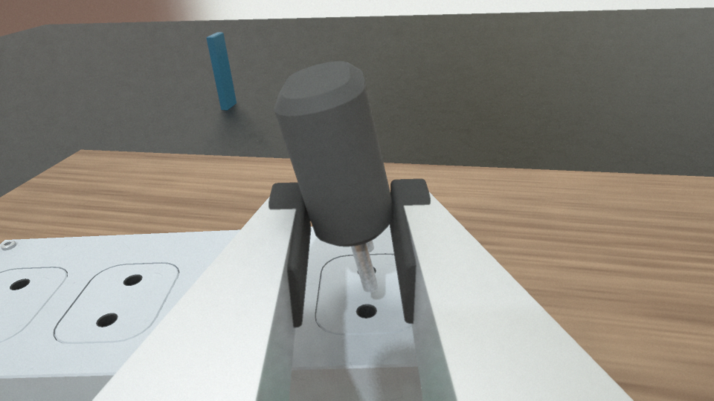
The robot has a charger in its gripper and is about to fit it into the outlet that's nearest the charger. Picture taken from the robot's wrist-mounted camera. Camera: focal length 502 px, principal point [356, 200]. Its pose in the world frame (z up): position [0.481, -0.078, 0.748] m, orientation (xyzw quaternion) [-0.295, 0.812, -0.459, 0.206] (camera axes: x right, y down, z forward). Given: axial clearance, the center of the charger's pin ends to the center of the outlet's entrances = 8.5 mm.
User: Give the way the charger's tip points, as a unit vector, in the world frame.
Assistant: [-0.12, -0.11, -0.99]
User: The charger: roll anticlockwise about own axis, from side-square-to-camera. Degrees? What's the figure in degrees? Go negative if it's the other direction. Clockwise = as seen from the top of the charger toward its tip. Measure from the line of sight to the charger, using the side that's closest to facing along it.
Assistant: -7
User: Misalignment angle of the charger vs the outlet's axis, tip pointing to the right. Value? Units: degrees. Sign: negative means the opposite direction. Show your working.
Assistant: Tip at [369, 268]
50 mm back along its center line: [326, 114]
If it were straight, that would be at [359, 109]
The difference has a component of 32.7 px to the left
At about 3.96 px/mm, that's 32.7 / 3.96 = 8.3 mm
Its top leans asin(8.3 / 50) = 10° that way, so its tip points to the right
=> 10
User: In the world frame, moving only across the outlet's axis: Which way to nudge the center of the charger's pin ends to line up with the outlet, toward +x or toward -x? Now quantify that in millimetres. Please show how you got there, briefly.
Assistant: Move to the right ≈ -1.3 mm, along [-0.73, -0.69, 0.00]
Move further from the camera ≈ 0.1 mm, along [0.69, -0.73, 0.00]
x: -1.3 × -0.73 + 0.1 × 0.69 = 1.0 mm
=> 1.0 mm +x
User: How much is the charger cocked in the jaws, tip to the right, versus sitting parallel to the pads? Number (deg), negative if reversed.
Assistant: 12
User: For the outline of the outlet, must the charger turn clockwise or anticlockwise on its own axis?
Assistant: Clockwise
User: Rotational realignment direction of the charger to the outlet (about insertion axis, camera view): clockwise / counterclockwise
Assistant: clockwise
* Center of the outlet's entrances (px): [366, 290]
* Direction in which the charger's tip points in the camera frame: [0.23, 0.84, 0.48]
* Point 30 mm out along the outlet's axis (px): [360, 206]
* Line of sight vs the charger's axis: 53°
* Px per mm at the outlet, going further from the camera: 2.1
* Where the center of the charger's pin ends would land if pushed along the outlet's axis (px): [370, 290]
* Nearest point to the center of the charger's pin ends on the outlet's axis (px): [365, 268]
